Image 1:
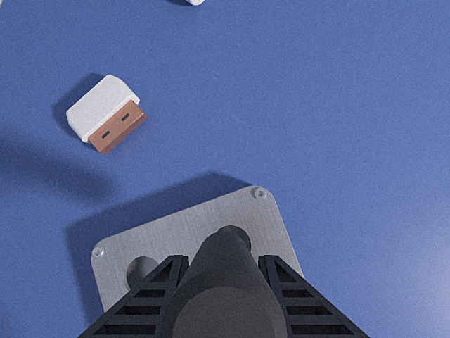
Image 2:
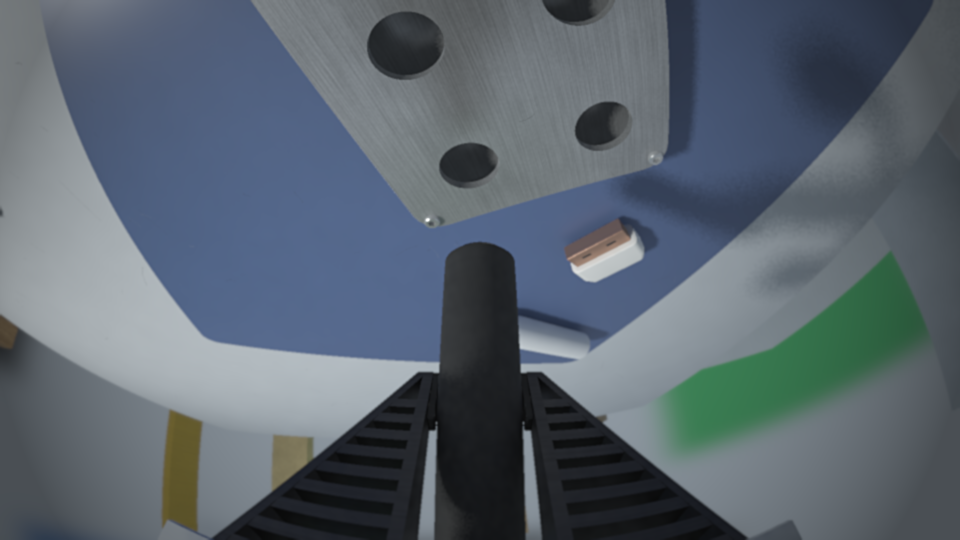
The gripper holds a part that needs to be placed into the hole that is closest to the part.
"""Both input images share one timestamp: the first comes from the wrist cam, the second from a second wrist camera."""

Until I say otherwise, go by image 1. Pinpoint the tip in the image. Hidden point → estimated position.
(223, 256)
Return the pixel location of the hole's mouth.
(230, 246)
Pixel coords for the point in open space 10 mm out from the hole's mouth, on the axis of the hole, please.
(229, 249)
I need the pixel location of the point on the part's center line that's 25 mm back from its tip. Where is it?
(223, 270)
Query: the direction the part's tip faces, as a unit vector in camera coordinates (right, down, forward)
[0.00, 0.13, 0.99]
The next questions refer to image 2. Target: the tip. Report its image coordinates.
(479, 258)
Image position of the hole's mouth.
(469, 166)
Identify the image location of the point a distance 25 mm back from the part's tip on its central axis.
(479, 349)
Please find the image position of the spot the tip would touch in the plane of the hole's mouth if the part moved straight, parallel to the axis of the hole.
(470, 169)
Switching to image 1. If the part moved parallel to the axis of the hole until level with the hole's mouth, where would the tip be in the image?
(230, 244)
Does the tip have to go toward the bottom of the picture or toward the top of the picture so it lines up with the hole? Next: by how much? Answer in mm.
Down, 1.0 mm
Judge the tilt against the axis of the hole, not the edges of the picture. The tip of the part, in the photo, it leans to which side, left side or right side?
left
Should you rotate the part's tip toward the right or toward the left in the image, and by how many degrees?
Toward the right, 5.2°
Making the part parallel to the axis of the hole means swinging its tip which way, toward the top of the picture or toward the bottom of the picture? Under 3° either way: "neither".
neither
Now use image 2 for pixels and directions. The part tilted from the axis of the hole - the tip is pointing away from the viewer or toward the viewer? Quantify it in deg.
Away, 0.4°
